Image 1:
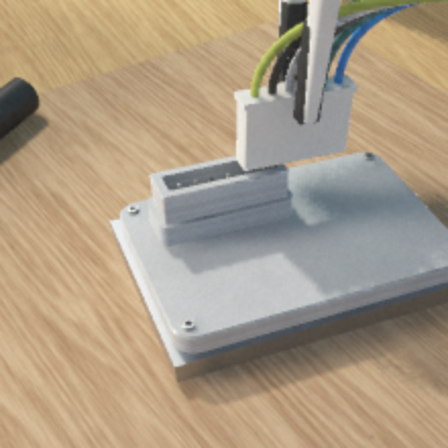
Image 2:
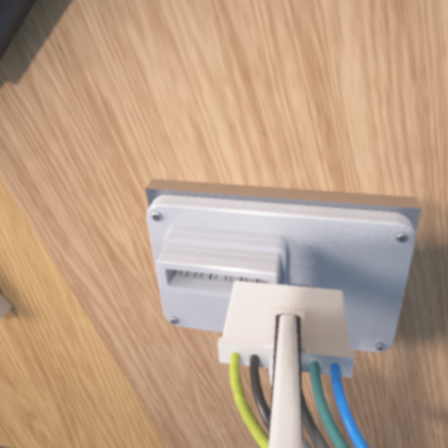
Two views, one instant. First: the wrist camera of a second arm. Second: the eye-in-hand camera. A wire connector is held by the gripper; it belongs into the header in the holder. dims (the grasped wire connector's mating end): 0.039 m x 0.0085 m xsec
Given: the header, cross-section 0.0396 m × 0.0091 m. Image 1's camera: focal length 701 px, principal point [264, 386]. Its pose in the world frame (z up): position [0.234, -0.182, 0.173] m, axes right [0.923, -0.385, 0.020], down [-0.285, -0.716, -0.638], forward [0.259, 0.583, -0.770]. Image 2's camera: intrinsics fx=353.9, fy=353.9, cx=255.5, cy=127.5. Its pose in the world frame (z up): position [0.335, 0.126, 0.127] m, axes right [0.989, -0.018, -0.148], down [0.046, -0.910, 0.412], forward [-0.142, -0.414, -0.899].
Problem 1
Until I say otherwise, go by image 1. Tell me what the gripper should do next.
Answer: Move the wire connector 24.9 mm left and 9.8 mm towards the camera. Then slide it straight in.
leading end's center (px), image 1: [291, 155]
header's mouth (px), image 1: [219, 171]
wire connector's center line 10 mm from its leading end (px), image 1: [293, 129]
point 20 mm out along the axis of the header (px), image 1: [218, 117]
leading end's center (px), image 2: [287, 293]
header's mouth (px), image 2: [216, 282]
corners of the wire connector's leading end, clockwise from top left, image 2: [234, 280], [343, 289], [341, 306], [235, 296]
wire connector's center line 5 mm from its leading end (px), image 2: [287, 305]
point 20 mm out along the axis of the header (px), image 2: [201, 332]
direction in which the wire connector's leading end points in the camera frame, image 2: [0.12, -0.41, 0.90]
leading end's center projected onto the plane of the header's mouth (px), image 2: [287, 291]
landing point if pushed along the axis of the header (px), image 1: [291, 157]
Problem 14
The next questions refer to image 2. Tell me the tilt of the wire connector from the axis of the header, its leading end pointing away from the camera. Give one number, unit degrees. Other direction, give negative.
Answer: 0
